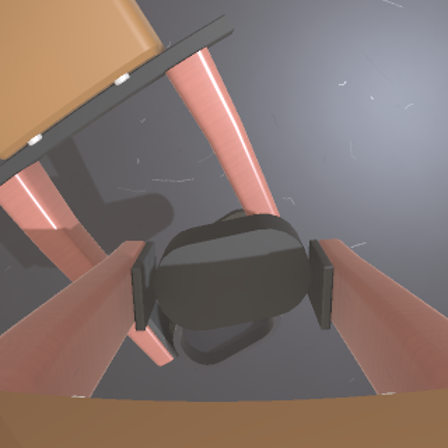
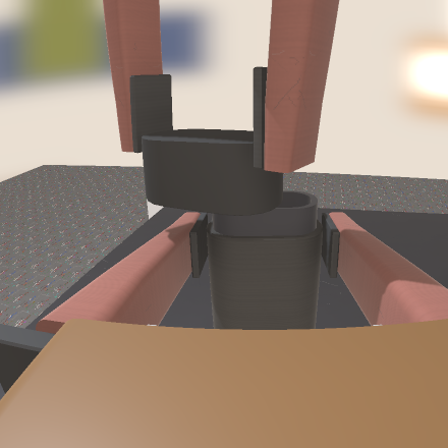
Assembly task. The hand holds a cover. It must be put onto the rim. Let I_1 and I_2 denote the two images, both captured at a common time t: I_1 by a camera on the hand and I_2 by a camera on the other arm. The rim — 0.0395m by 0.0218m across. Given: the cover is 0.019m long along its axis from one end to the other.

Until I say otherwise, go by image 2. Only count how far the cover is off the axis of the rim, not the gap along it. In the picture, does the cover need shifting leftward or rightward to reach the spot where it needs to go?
It needs shifting rightward.
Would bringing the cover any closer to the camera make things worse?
Yes
